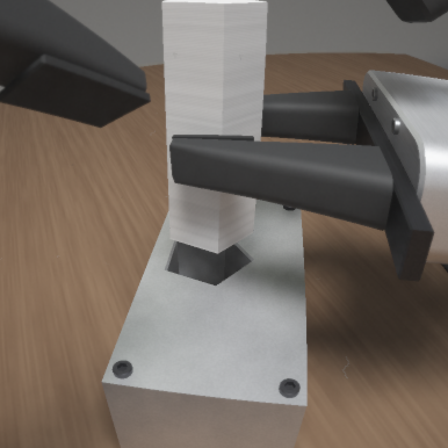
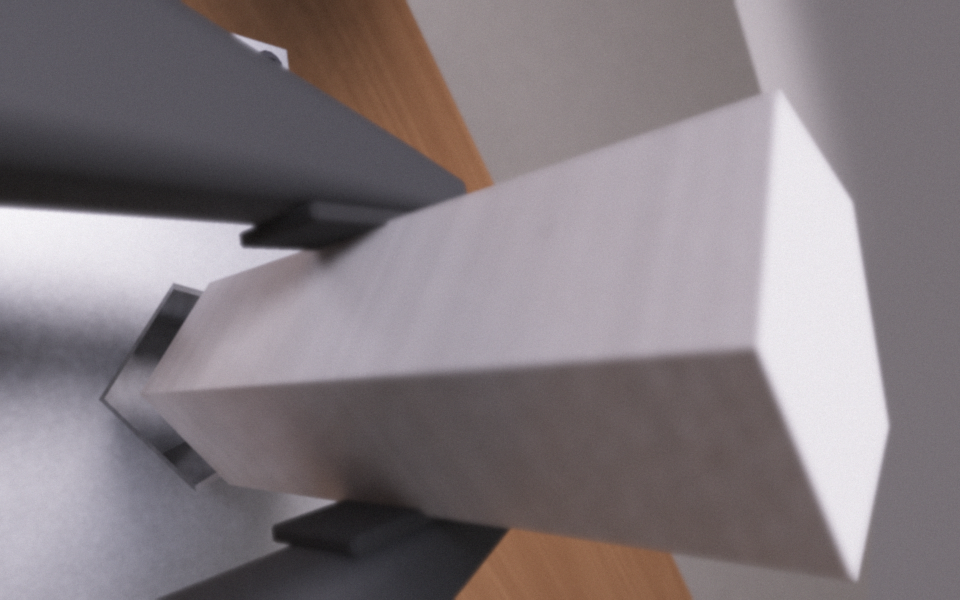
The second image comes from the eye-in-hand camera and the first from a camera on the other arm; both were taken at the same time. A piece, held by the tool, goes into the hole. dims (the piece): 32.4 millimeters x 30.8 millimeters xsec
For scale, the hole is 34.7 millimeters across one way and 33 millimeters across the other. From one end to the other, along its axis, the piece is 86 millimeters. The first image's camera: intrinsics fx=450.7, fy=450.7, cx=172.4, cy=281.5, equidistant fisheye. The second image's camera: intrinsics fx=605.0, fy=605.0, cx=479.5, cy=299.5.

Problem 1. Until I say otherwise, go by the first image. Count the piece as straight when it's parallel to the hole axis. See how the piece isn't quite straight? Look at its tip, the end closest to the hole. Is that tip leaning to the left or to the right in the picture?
Left

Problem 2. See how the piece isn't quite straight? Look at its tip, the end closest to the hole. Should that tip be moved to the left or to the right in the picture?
Right

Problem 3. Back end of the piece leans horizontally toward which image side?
Right

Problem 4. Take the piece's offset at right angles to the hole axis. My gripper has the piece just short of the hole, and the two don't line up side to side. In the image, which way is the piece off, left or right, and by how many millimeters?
Right, 1.1 mm

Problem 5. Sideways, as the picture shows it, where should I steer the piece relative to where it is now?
Further left

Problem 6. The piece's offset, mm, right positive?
1.1 mm
